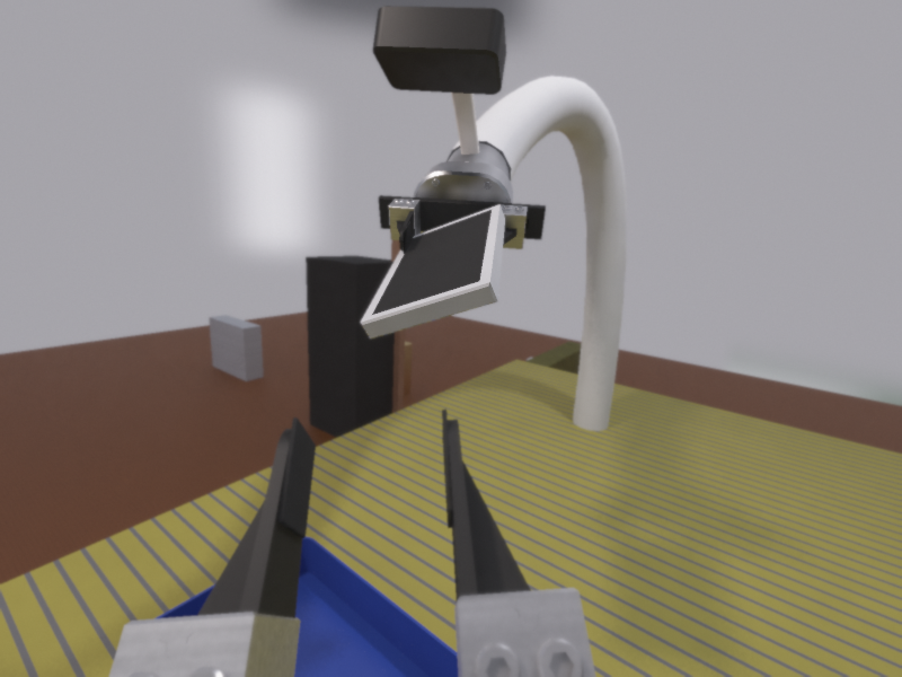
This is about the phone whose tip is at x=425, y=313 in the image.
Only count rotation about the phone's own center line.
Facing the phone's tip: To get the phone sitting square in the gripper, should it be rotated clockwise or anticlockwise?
Clockwise
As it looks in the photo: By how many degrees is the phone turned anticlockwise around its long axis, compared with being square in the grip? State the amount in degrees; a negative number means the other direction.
23.6
